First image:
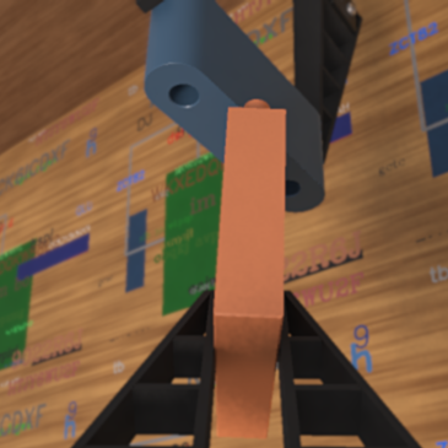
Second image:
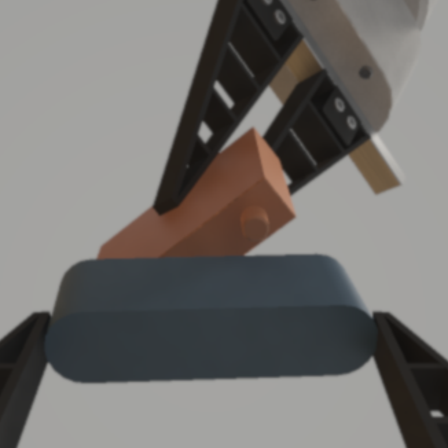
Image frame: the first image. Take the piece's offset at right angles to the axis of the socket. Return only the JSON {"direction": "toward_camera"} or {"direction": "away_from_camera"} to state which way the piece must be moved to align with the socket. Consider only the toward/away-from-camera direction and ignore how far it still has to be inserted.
{"direction": "toward_camera"}
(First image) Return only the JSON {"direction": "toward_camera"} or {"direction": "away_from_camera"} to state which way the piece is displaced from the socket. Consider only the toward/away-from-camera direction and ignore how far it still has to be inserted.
{"direction": "away_from_camera"}
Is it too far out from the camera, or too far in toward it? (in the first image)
Too far out from the camera, 5.4 mm.
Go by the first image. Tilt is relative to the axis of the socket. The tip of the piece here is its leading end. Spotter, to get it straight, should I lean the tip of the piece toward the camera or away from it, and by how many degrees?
Toward the camera, 2.9°
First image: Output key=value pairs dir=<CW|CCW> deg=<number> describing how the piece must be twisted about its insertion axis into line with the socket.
dir=CCW deg=38.5
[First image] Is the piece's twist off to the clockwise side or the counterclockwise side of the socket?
clockwise
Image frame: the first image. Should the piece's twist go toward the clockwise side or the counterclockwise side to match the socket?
counterclockwise
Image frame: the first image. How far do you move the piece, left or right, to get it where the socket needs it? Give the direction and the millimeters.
3.6 mm left
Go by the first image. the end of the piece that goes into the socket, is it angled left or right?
right
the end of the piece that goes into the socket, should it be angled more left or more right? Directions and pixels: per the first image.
left
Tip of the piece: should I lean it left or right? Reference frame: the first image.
Left.
